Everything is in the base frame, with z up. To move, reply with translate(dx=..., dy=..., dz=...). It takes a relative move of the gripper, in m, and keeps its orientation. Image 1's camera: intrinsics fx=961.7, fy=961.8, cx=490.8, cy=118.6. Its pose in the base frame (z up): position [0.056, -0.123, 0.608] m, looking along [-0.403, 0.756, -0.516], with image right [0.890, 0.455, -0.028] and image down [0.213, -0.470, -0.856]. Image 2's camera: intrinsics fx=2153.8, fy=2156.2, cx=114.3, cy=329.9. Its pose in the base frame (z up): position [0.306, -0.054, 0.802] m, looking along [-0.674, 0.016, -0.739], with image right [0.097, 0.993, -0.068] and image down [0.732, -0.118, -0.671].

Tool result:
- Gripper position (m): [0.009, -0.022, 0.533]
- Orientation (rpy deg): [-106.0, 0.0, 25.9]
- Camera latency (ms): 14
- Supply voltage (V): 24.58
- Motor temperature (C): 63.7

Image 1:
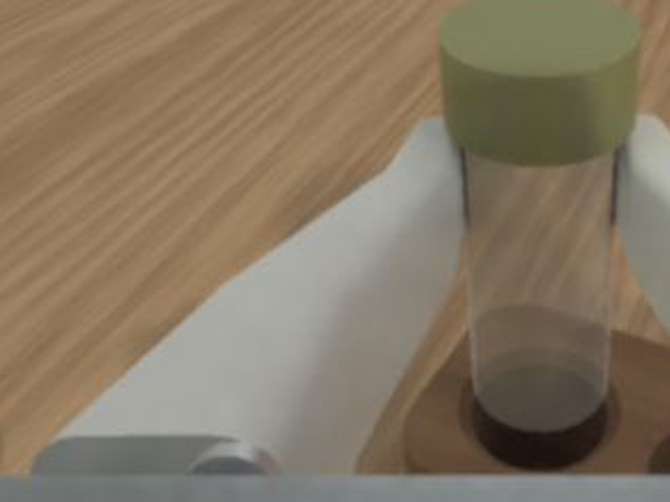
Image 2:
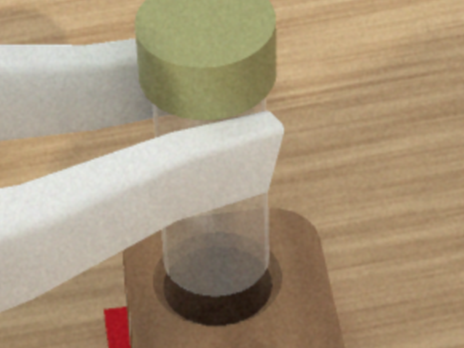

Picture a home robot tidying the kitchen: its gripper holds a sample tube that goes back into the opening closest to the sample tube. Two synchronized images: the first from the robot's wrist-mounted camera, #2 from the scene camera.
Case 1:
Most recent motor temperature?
63.7 C
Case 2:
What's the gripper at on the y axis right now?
-0.022
